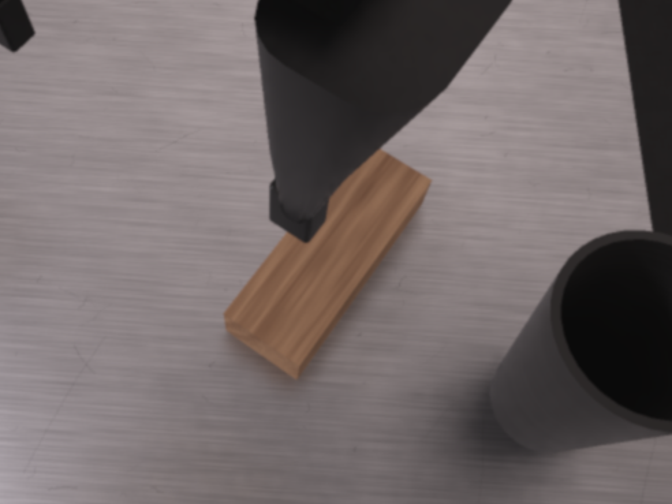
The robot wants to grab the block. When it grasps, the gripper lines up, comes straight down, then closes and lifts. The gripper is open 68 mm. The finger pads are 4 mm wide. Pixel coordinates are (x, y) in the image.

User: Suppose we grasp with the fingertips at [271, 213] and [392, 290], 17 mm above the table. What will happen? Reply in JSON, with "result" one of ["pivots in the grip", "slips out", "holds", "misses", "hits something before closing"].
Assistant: {"result": "holds"}
